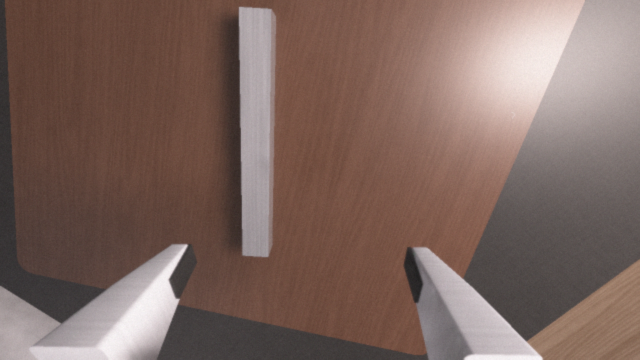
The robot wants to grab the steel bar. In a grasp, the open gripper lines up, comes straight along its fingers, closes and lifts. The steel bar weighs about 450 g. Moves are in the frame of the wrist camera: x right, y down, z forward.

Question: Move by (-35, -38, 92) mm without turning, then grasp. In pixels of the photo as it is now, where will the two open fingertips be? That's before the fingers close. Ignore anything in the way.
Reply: (199, 170) and (320, 171)

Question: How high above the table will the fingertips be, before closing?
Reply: 7 mm

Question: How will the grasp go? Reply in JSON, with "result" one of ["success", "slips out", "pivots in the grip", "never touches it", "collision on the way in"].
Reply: {"result": "success"}
